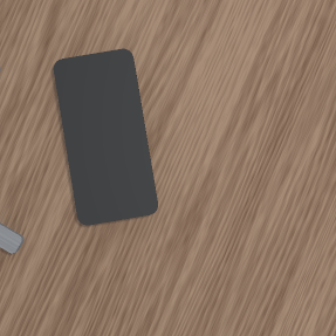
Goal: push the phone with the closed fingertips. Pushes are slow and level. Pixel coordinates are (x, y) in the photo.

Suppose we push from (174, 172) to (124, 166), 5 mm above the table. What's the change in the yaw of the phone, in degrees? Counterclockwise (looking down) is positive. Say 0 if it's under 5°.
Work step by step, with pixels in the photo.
In the photo, it goes mostly left.
The center of mass is at (105, 136).
The push's line passes below the center of mass.
Pushing left, below the center of mass, turns it clockwise.
Answer: -16
